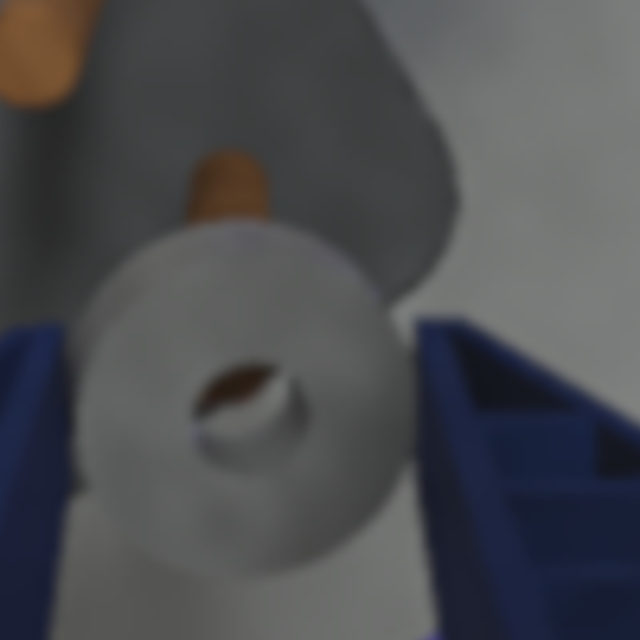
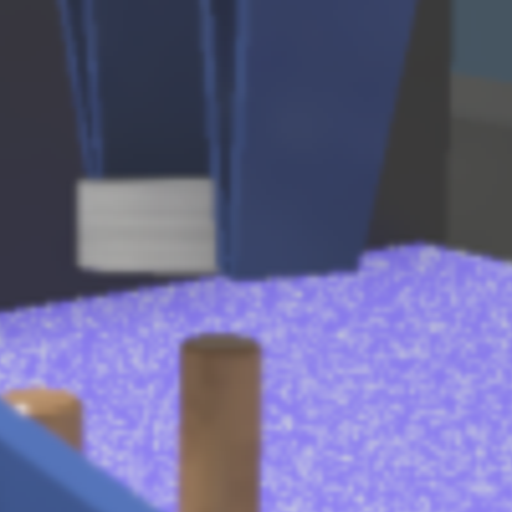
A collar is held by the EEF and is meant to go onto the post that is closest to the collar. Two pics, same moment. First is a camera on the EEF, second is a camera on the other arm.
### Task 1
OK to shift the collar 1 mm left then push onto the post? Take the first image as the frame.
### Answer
No. Tilt the collar's back end 9° left and 3° closer to the camera, pivoting on its leading end. Then make that move, and guide it straight on.
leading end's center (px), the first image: (232,381)
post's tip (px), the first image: (225,360)
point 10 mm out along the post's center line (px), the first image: (224,402)
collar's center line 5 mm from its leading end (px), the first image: (244,406)
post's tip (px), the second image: (221,341)
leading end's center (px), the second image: (215,268)
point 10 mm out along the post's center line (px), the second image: (223,229)
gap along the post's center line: 6 mm
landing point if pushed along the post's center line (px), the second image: (214,340)
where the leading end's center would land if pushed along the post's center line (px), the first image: (232,354)
